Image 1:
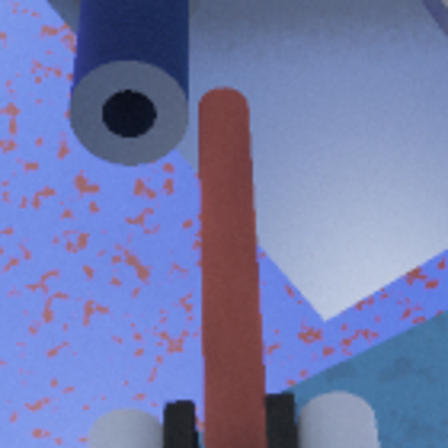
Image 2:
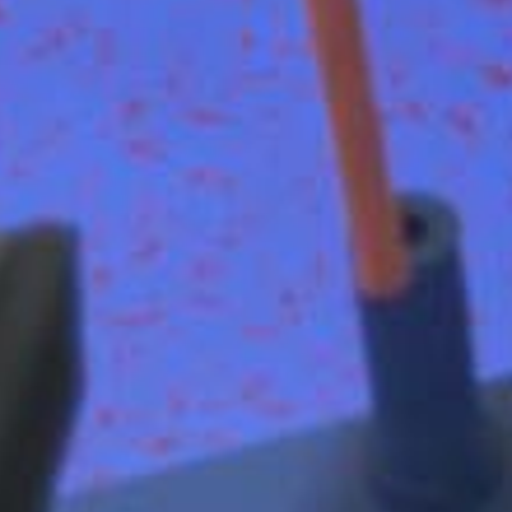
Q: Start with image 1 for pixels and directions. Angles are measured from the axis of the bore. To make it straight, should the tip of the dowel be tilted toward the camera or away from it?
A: The tip should be tilted 2° away from the camera.

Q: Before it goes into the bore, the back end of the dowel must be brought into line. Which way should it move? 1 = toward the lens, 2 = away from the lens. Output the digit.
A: 1

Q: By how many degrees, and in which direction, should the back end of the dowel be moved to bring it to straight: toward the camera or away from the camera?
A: 2°, toward the camera

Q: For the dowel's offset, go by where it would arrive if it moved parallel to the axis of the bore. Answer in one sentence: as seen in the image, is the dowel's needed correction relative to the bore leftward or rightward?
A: Its needed correction is leftward.

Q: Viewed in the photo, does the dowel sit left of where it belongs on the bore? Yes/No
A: No

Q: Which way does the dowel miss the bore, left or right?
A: right

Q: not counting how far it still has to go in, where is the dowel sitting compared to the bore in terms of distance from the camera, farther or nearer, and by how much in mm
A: nearer, 1.8 mm

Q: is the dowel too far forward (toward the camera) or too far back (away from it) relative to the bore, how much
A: too far forward, 1.8 mm
